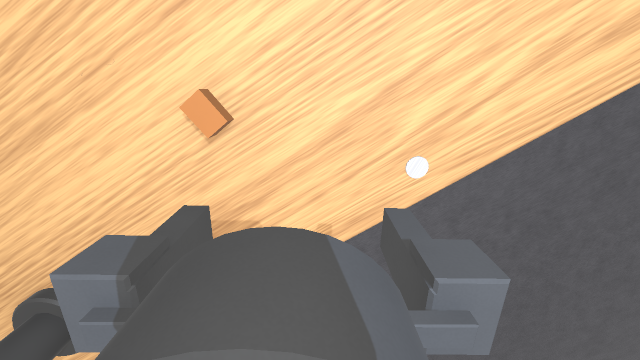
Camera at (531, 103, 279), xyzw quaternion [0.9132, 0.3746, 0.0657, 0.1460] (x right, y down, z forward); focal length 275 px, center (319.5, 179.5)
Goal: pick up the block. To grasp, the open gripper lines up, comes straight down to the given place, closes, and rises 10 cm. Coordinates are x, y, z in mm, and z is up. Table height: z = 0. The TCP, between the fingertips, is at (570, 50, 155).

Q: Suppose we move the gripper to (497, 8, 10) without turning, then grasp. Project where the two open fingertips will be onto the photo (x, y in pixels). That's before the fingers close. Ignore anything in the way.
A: (179, 134) and (267, 135)

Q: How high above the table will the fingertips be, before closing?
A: 10 mm

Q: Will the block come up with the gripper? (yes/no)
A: no
